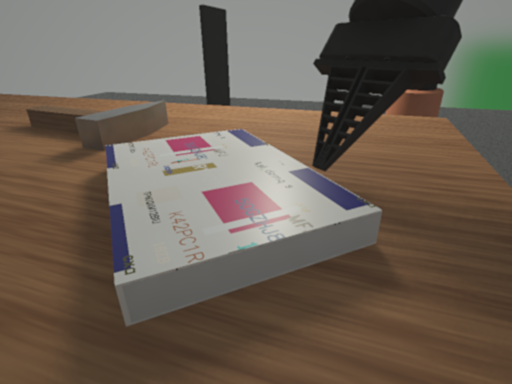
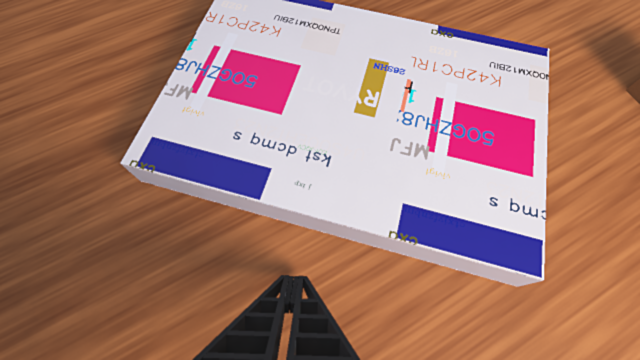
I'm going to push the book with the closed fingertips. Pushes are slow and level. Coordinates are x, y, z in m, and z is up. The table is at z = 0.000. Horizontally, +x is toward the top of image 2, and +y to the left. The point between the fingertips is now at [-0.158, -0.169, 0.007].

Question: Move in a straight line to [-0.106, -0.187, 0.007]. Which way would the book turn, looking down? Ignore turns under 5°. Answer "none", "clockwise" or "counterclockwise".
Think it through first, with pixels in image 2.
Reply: The push goes from [294, 280] to [334, 170].
In image 2, it goes mostly up.
The center of mass is at [351, 112].
The push's line passes through the center of mass.
Pushing up, through the center of mass, slides it with almost no turn.
Answer: none
